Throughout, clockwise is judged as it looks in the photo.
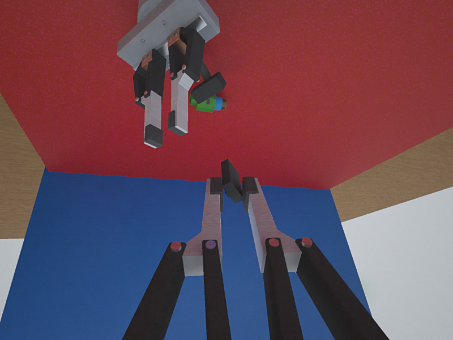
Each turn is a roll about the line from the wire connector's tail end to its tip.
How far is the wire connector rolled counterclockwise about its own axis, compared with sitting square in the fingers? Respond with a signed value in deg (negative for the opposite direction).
+31.4

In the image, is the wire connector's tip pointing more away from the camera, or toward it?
Away

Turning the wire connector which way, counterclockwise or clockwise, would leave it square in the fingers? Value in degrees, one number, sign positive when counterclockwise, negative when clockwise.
-31.4
